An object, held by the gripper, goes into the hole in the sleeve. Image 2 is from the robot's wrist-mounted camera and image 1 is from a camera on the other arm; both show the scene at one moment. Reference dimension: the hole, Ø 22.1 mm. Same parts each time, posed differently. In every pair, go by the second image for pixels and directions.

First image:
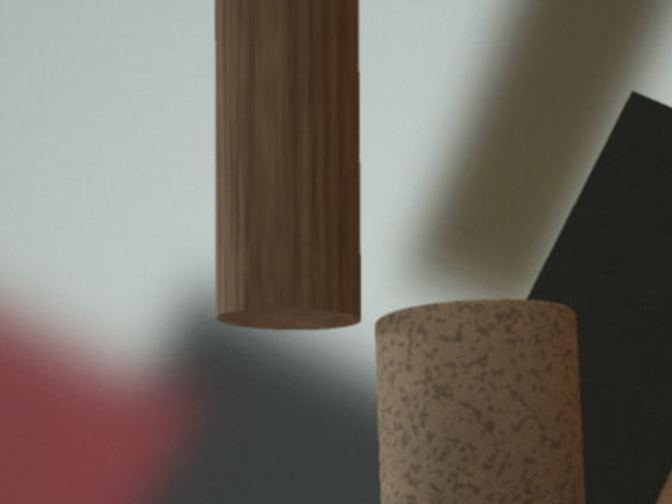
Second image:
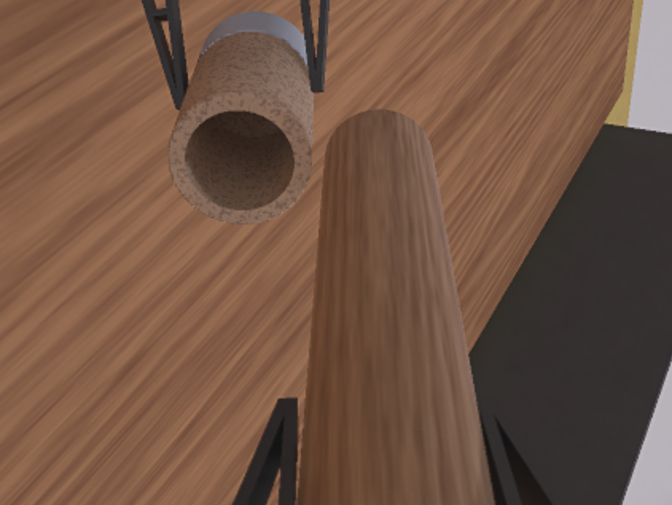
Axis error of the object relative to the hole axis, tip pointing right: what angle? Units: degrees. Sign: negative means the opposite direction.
2

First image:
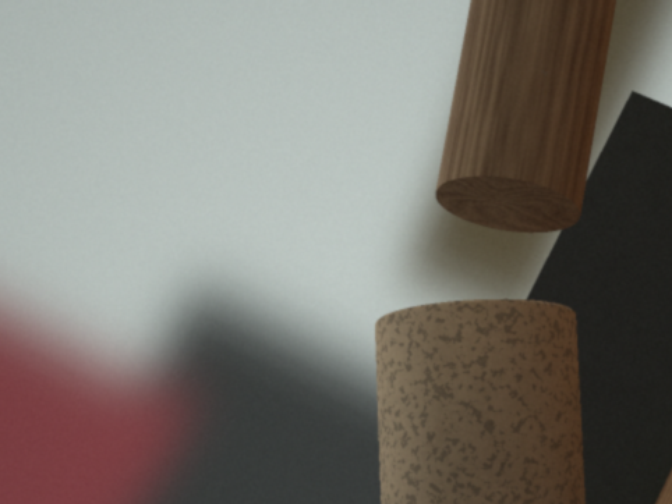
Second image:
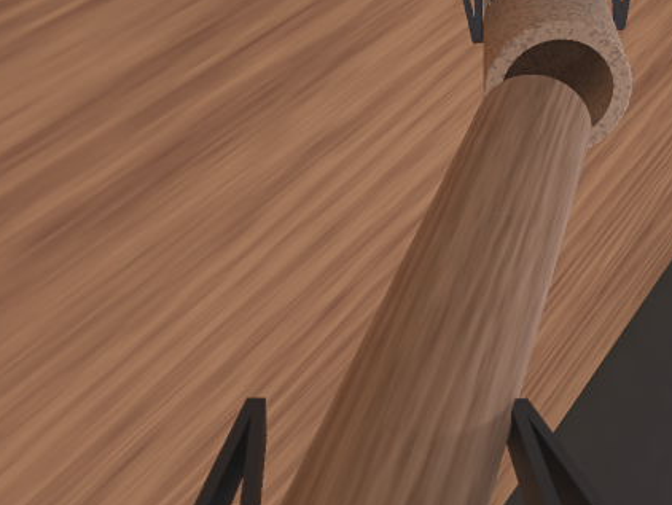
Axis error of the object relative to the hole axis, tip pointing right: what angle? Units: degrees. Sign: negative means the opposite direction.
12
